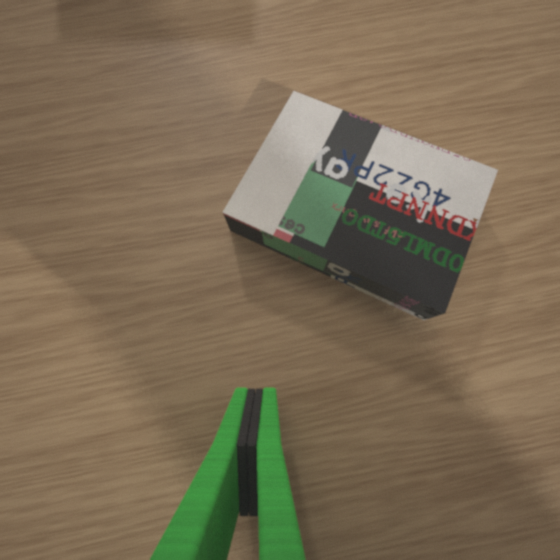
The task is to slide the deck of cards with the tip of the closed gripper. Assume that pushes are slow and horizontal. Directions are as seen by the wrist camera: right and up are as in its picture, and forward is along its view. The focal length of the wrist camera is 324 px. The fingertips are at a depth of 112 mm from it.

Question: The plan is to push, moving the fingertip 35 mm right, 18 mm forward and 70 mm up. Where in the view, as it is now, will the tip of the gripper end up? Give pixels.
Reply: (346, 224)

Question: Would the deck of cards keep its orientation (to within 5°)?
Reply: Yes.
